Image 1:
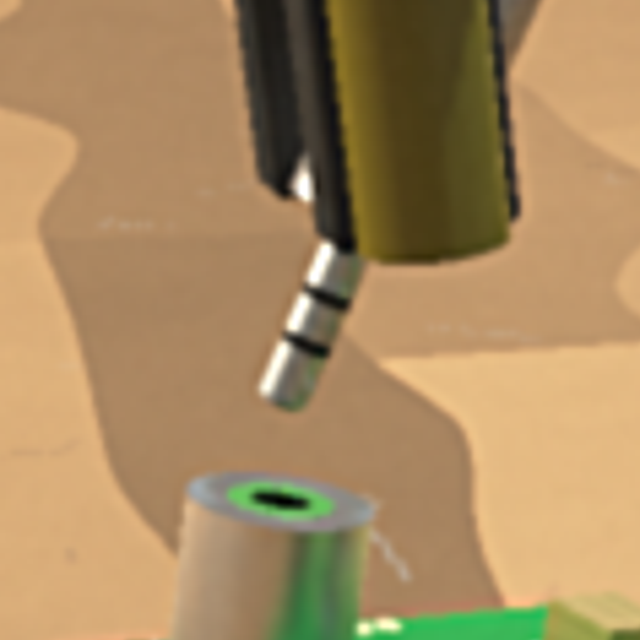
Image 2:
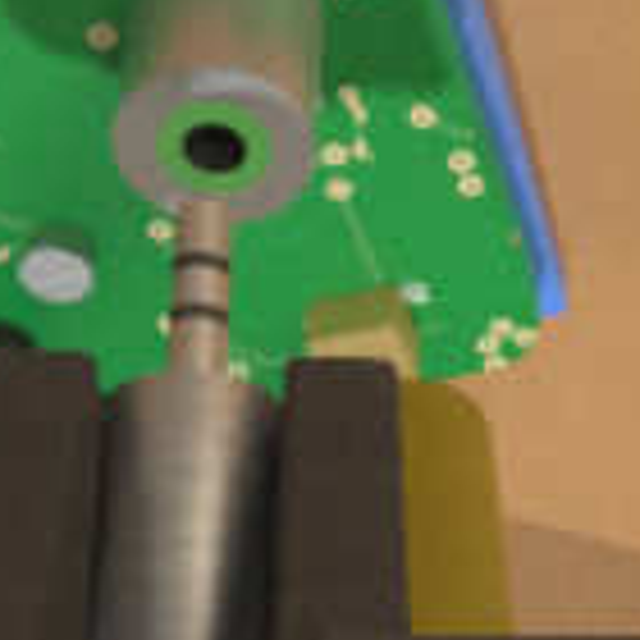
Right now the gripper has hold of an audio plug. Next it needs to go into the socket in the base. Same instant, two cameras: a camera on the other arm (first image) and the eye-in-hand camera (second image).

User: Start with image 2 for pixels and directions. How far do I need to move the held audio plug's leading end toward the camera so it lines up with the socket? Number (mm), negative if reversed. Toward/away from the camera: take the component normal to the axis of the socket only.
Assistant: -0.9

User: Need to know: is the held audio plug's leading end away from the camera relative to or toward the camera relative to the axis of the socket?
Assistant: Toward

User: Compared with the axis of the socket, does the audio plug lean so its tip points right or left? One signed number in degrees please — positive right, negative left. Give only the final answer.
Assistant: -3

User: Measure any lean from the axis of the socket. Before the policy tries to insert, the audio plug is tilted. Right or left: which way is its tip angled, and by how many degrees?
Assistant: Left, 3 degrees

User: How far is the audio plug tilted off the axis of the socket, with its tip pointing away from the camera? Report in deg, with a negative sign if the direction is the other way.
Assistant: -17

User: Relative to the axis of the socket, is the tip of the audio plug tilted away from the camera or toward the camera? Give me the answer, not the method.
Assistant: Toward
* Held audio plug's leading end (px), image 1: (280, 405)
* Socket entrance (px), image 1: (280, 500)
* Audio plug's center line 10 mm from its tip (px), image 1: (338, 271)
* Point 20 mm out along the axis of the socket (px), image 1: (318, 218)
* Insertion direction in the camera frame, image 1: [-0.14, 0.94, 0.33]
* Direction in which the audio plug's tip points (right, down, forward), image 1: [-0.40, 0.89, 0.21]
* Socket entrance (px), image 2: (214, 148)
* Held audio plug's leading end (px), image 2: (204, 207)
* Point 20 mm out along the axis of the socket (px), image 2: (189, 371)
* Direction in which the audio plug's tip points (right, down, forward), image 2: [-0.03, -0.91, 0.41]
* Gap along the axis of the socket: 6.9 mm
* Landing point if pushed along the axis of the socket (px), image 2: (212, 136)
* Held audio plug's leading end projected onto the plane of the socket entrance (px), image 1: (267, 500)
